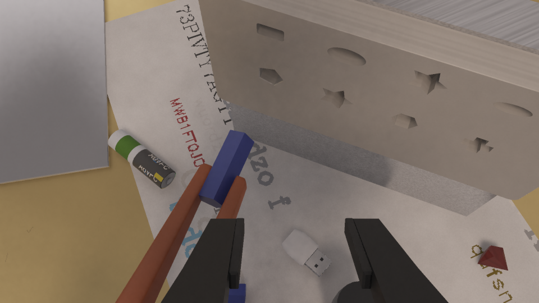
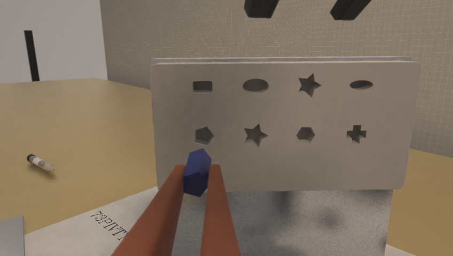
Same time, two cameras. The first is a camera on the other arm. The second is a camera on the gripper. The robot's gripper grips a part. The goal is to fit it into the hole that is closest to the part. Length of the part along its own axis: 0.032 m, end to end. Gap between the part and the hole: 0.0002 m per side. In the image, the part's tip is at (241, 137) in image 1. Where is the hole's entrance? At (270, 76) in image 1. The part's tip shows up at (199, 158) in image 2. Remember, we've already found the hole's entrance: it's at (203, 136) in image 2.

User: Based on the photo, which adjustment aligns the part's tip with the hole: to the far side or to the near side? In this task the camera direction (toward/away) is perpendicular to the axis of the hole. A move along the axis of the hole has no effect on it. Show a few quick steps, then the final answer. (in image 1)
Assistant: Image 1: tip at (241, 137), hole at (270, 76)
Image 2: tip at (199, 158), hole at (203, 136)
Let g be the gap along the axis, d the offset away from image 1's camera, and s the offset to the right in image 1
s ≈ 0.0 mm
In image 1 it looks 29.2 mm out along the axis: 0.85 g + 0.52 d = 29.2
In image 2 it looks 12.0 mm out along the axis: 0.28 g + 0.96 d + 0.05 s = 12.0
Solving: g = 32.5 mm, d = 3.0 mm
So: near side
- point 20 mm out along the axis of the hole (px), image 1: (253, 111)
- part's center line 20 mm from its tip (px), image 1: (222, 176)
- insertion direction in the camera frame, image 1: [0.37, -0.85, 0.38]
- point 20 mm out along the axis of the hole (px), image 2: (202, 146)
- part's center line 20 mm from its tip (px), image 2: (197, 173)
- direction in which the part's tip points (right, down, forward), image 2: [-0.02, -0.25, 0.97]
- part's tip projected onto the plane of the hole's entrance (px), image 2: (202, 141)
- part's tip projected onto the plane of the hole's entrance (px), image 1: (268, 79)
